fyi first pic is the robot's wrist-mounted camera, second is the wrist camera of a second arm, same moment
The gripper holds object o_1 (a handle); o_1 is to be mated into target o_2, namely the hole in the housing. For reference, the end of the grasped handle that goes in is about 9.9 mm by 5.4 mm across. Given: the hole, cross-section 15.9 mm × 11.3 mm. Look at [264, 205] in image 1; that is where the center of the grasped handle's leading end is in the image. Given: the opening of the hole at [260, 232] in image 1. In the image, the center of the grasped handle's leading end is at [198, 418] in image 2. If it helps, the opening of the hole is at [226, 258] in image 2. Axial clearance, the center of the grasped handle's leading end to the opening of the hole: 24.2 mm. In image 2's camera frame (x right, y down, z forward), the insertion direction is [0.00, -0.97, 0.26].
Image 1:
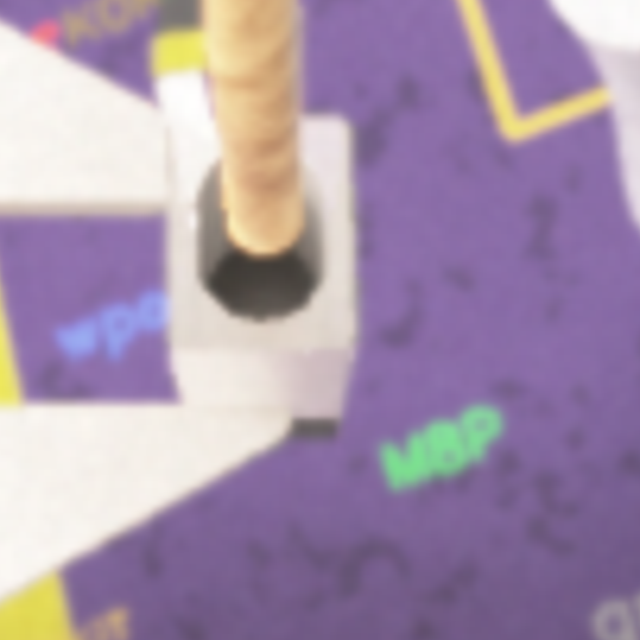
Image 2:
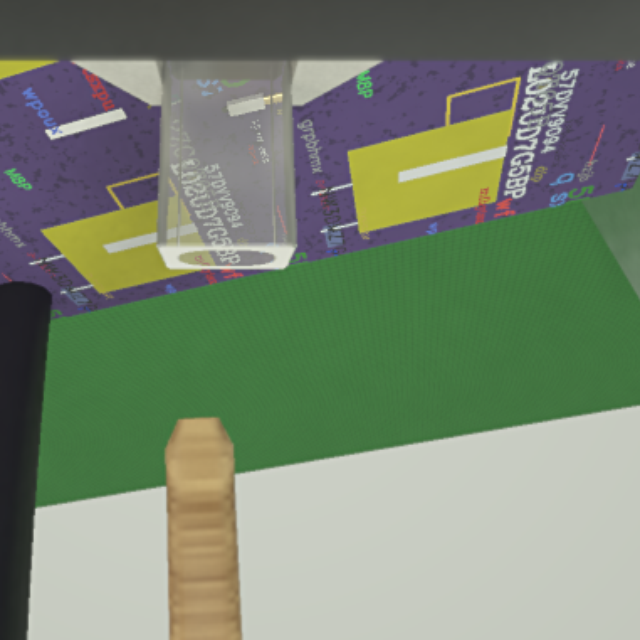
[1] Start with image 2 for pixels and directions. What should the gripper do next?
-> Tilt the handle's back end 2.7° left, pivoting on its leading end. Move the handle 4.2 mm right. Then guide it straight in.
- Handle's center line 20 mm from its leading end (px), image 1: [259, 111]
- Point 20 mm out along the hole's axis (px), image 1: [260, 167]
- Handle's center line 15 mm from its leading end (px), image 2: [202, 529]
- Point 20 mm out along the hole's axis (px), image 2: [226, 388]
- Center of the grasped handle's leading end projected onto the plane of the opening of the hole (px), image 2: [200, 259]
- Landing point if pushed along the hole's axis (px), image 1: [265, 279]
